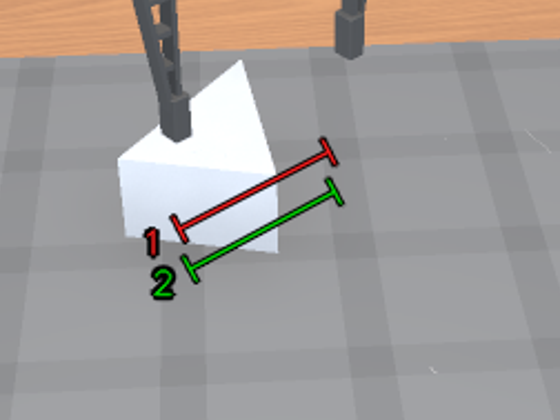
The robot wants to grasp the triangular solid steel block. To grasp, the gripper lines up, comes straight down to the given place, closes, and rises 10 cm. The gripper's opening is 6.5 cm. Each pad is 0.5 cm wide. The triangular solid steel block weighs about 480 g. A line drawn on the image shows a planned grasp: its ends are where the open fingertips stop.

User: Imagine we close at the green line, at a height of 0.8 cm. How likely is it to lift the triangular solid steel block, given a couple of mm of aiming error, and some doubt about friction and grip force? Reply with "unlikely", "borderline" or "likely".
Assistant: unlikely
